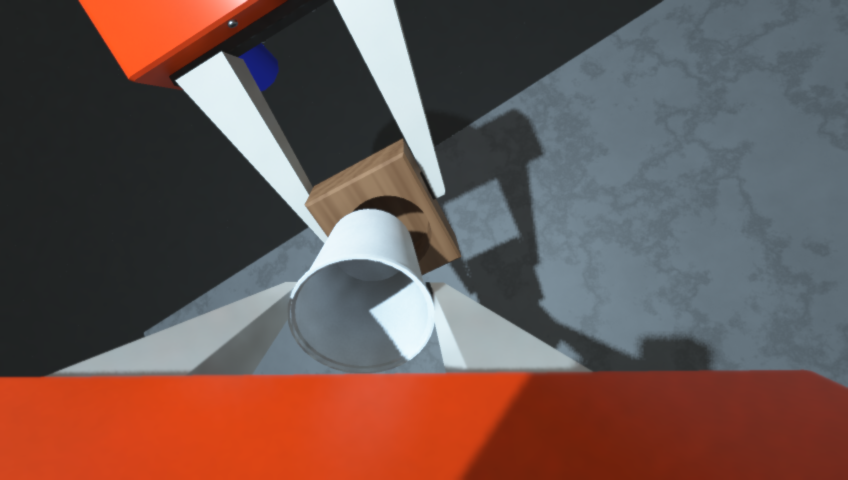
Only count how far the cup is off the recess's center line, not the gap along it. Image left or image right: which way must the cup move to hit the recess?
Image right
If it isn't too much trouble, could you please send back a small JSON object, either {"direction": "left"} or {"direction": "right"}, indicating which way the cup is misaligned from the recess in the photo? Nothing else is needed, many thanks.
{"direction": "left"}
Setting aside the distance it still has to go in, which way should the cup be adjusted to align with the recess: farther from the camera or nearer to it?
Nearer
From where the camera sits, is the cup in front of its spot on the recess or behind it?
behind
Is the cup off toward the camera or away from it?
away
